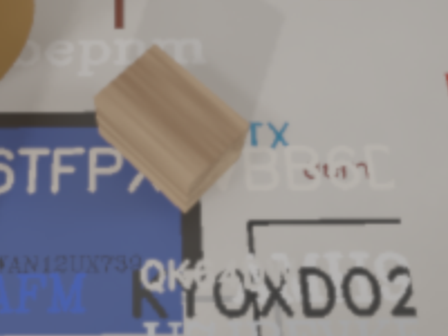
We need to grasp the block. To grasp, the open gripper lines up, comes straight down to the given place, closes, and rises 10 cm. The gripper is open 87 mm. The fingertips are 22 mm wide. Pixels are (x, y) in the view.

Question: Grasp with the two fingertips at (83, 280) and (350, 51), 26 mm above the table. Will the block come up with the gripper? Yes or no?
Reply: No
